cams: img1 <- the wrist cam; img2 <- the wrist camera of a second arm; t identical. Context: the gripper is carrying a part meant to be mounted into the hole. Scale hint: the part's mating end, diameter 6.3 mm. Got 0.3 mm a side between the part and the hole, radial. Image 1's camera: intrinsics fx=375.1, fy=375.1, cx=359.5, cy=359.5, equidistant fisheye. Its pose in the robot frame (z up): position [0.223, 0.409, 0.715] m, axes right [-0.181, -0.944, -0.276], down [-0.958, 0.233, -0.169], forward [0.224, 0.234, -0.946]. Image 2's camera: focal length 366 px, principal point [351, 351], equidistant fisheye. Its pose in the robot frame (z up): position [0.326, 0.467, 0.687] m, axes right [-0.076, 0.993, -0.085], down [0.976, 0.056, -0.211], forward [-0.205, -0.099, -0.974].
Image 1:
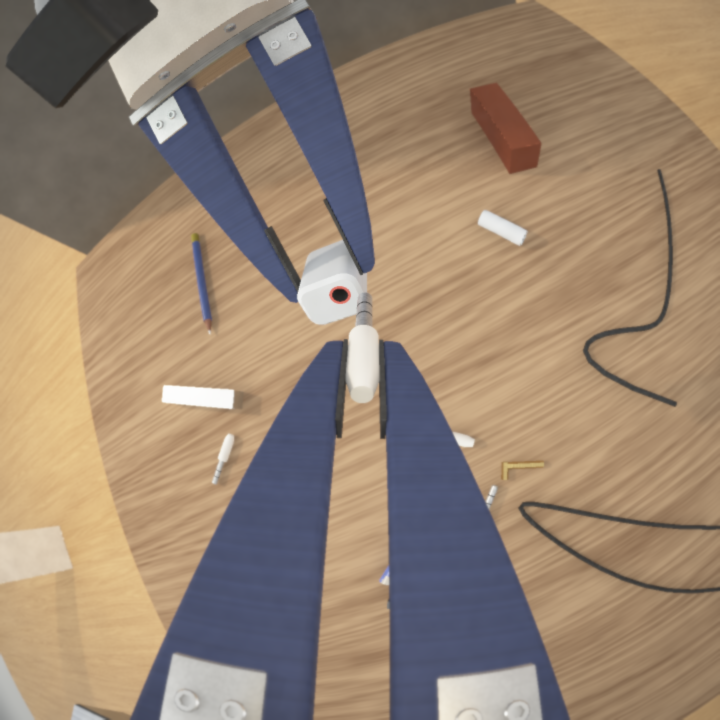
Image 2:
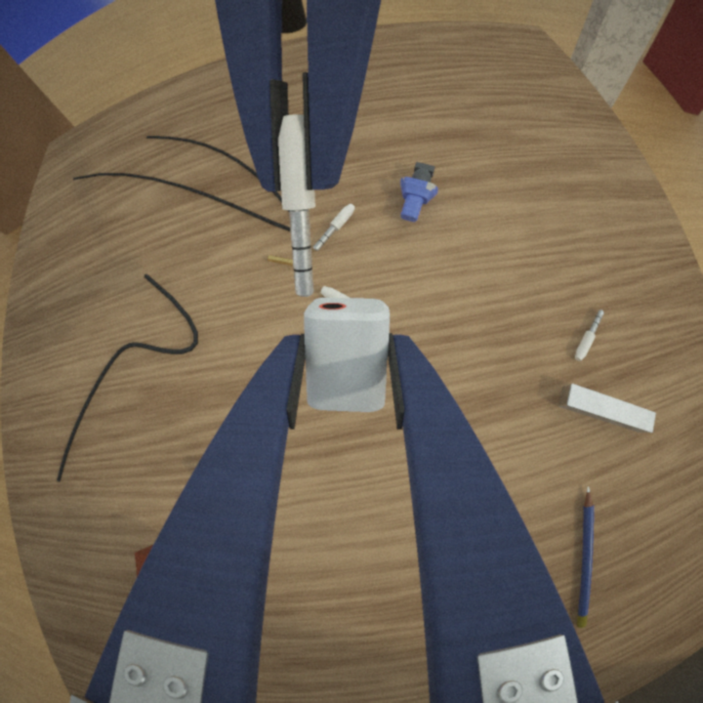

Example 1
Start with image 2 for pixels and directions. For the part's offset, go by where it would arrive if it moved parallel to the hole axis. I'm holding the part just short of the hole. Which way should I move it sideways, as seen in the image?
Right.

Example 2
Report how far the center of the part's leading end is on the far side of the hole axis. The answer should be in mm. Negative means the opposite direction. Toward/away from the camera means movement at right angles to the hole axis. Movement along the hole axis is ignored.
5

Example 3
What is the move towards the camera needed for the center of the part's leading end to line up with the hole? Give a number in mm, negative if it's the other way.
5

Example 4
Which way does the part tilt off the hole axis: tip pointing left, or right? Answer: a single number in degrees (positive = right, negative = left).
2.6

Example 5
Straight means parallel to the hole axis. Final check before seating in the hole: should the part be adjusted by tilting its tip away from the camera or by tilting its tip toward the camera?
It should be adjusted by tilting its tip 6.3° toward the camera.

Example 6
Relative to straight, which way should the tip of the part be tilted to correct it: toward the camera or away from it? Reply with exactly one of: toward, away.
toward

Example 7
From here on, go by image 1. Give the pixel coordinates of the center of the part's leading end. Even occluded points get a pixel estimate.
[364, 298]

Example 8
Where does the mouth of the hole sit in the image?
[340, 295]

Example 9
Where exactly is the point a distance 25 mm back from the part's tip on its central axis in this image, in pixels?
[364, 329]

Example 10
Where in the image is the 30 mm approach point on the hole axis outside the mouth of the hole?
[336, 341]

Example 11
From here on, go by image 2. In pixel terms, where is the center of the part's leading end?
[304, 294]

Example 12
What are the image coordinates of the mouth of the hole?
[332, 306]

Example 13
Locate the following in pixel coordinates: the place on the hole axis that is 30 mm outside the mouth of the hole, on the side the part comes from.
[332, 215]

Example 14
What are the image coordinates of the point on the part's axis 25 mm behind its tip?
[299, 222]

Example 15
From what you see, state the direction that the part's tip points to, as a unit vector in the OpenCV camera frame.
[0.02, 0.87, 0.49]

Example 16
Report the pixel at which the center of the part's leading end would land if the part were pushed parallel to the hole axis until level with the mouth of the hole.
[304, 302]

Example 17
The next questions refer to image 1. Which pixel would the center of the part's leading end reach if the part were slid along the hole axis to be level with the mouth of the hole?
[364, 294]
